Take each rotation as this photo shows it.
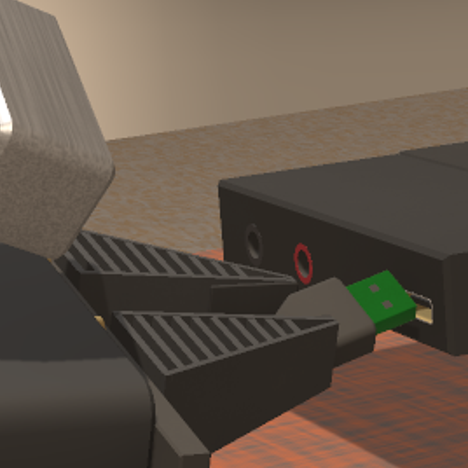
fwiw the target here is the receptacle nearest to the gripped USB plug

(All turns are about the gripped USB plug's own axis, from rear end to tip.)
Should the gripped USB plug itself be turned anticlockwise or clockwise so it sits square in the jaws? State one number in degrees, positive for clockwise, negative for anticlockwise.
-23
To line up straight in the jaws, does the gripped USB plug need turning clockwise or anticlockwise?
anticlockwise
